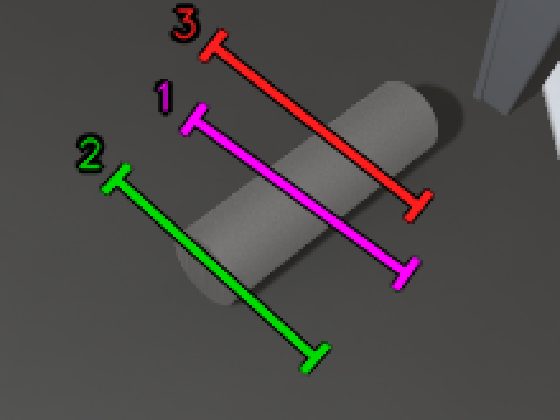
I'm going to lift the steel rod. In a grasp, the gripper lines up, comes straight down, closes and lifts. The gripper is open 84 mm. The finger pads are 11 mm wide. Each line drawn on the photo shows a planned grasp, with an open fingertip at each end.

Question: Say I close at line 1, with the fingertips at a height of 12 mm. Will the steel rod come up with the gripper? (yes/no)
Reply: yes
